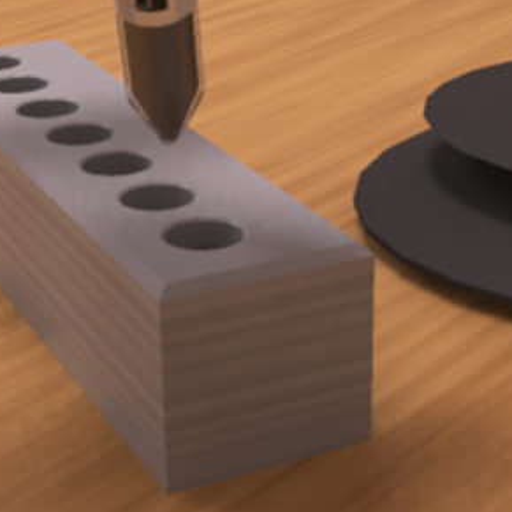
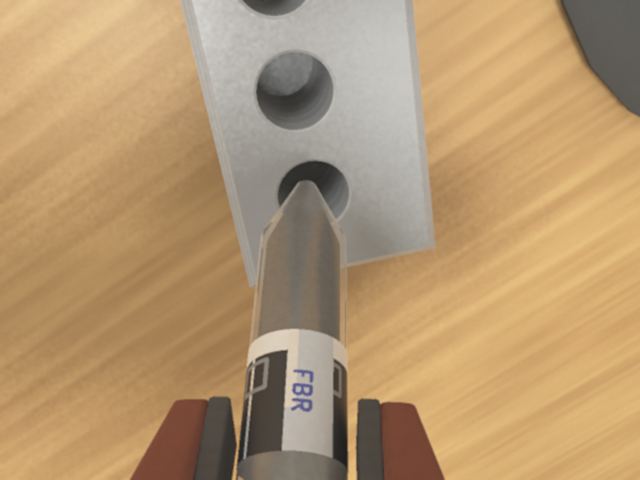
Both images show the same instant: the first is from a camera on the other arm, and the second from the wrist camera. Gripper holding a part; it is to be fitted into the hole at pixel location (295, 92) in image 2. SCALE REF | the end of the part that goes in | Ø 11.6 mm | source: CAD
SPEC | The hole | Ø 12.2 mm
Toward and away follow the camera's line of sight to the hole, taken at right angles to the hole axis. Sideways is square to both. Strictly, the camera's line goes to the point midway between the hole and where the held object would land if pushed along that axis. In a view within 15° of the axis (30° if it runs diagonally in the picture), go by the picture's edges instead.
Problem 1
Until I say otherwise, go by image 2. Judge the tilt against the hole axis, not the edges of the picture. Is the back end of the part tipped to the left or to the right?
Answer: left

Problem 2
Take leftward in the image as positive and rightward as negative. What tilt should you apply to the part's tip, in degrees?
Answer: 17°

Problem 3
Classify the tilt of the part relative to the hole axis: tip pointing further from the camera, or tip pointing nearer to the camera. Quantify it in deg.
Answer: Nearer, 21°

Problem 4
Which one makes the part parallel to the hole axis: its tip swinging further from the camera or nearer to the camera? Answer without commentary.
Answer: Further

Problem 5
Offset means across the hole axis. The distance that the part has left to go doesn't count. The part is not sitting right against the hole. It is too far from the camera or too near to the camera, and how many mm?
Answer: Too far from the camera, by 10.1 mm.

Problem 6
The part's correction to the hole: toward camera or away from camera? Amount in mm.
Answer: Toward camera, 10.1 mm.
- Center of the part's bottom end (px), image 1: (170, 139)
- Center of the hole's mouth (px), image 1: (157, 195)
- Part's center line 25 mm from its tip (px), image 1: (157, 12)
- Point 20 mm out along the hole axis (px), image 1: (152, 75)
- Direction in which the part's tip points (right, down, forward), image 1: [0.09, 0.65, 0.75]
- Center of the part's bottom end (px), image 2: (306, 187)
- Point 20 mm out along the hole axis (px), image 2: (313, 126)
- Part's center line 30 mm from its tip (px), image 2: (297, 373)
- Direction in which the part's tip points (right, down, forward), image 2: [0.02, -0.77, 0.64]
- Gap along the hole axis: 13.1 mm
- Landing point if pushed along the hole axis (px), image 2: (295, 159)
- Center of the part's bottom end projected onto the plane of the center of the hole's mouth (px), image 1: (173, 220)

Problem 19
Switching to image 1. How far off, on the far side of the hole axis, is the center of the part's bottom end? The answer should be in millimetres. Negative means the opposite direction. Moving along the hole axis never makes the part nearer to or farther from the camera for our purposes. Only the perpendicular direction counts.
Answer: -10.6

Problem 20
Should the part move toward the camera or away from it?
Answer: away
